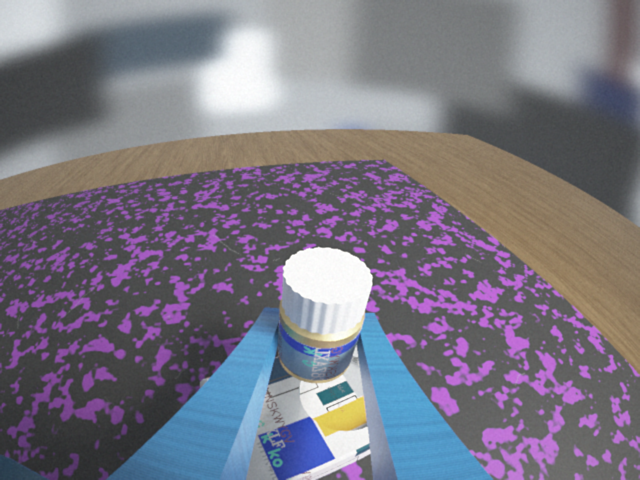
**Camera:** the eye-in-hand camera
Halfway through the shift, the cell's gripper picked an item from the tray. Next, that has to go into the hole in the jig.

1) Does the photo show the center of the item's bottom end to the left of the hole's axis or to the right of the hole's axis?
Left
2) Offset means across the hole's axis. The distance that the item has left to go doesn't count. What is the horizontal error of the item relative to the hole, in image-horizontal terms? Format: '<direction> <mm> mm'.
left 13.2 mm
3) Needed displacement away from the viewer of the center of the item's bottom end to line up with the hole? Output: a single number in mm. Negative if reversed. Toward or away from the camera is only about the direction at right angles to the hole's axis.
-5.2
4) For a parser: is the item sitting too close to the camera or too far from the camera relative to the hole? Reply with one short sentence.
It is too far from the camera.
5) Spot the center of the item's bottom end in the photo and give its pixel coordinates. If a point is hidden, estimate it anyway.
(314, 355)
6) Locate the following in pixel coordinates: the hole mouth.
(345, 390)
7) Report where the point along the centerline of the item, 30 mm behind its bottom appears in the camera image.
(324, 297)
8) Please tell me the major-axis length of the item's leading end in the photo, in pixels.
61 px
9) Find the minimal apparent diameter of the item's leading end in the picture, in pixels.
48 px
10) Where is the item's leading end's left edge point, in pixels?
(284, 350)
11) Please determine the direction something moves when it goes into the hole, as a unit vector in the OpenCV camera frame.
[-0.04, 0.85, 0.53]
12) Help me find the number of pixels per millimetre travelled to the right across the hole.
2.5
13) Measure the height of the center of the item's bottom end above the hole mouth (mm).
14.4 mm
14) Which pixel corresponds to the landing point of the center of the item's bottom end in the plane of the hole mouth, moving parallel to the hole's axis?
(313, 376)
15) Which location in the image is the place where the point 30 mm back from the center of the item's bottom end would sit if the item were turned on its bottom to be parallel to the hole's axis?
(317, 297)
